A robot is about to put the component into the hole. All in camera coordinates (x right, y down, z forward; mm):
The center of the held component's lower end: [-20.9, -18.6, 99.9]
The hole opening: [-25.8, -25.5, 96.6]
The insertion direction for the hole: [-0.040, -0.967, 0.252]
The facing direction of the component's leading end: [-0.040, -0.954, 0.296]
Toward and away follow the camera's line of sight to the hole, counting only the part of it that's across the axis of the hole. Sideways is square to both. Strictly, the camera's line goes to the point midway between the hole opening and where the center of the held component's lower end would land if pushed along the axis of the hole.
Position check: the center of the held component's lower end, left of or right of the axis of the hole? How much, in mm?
right, 6 mm
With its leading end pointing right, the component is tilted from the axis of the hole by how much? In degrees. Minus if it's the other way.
1
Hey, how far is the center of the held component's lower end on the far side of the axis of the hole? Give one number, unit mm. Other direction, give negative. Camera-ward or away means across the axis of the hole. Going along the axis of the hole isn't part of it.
4
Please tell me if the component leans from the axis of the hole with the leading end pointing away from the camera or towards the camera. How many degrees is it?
away, 3°
